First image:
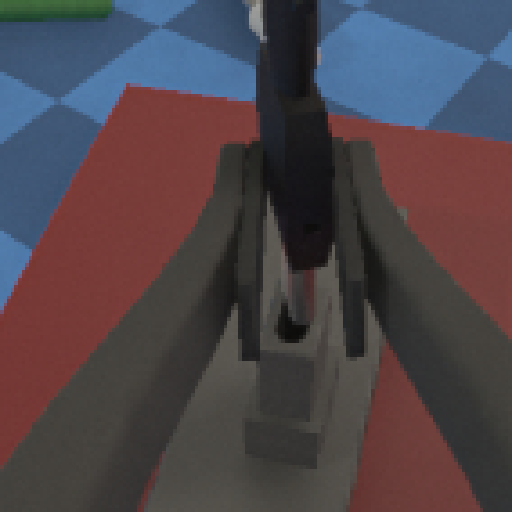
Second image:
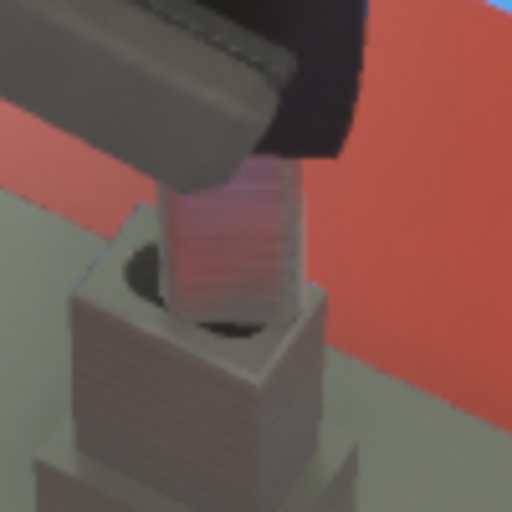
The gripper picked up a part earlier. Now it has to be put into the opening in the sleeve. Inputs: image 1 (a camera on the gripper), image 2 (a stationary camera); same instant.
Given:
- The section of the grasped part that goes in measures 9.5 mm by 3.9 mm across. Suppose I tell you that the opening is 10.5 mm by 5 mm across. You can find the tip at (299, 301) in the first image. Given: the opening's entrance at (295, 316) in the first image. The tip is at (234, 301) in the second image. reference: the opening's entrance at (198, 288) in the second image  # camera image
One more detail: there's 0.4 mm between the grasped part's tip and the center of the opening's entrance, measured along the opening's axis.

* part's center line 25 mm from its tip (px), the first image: (295, 195)
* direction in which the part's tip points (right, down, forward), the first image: [0.03, 0.70, 0.71]
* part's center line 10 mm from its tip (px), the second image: (229, 199)
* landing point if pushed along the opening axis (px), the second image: (234, 305)
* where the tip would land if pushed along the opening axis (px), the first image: (299, 303)
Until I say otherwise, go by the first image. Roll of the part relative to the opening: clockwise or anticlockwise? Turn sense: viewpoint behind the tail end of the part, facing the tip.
anticlockwise
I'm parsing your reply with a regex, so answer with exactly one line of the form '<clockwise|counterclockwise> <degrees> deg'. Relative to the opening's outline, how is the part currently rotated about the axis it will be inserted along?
counterclockwise 25.4 deg
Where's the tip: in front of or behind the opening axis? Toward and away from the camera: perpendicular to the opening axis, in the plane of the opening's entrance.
behind
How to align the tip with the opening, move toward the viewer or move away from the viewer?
toward
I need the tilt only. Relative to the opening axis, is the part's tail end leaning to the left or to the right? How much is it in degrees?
2.2 deg left
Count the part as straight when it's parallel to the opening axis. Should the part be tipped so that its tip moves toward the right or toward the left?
Its tip should move toward the left.
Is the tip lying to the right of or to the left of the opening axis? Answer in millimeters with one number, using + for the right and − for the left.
0.5
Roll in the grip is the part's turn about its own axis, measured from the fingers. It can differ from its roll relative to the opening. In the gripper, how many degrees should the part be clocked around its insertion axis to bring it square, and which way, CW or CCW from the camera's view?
11.8° CW
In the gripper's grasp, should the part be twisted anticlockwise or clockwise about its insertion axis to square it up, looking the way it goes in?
Clockwise
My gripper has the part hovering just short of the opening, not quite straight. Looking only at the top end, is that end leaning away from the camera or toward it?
Toward the camera.
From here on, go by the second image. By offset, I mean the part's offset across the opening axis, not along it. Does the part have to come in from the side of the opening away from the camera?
No
